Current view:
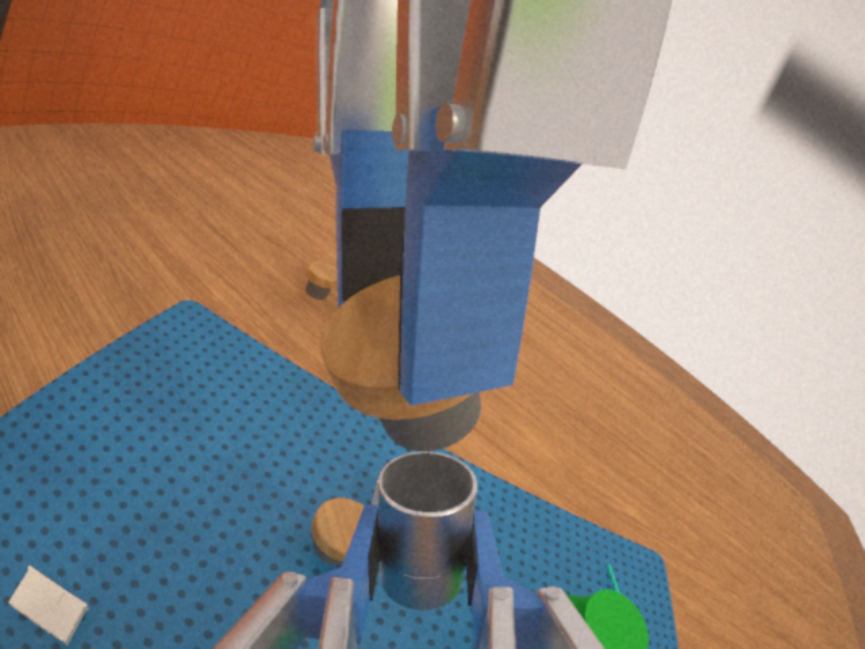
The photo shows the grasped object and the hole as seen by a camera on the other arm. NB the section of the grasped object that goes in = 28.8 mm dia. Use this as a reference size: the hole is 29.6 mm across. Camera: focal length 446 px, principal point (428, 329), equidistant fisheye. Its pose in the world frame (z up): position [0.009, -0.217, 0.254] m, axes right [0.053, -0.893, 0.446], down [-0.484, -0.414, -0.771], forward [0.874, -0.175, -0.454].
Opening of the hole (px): (427, 480)
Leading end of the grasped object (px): (431, 411)
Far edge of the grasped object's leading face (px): (430, 376)
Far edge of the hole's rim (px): (429, 453)
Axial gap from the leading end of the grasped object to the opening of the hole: 32.1 mm
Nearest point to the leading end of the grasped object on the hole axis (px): (432, 395)
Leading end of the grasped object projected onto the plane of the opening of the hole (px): (426, 498)
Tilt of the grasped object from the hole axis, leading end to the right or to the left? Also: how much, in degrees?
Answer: Right, 13°
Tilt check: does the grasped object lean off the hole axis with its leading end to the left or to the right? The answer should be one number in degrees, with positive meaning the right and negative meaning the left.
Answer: 13
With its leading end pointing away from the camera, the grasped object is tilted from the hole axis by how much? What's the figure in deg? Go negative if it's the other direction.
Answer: 17
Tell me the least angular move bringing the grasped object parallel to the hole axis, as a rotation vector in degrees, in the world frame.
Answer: [13, 15, -9]
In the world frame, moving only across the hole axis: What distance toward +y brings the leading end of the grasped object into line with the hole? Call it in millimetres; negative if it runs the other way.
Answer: -0.4
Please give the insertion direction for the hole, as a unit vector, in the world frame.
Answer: [-0.13, -0.41, -0.90]
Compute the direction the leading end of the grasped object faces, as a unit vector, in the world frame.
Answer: [0.17, -0.60, -0.78]
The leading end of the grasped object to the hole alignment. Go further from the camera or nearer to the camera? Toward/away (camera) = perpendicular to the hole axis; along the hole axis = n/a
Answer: Further
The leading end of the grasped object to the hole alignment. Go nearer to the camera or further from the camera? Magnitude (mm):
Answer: Further, 8.5 mm
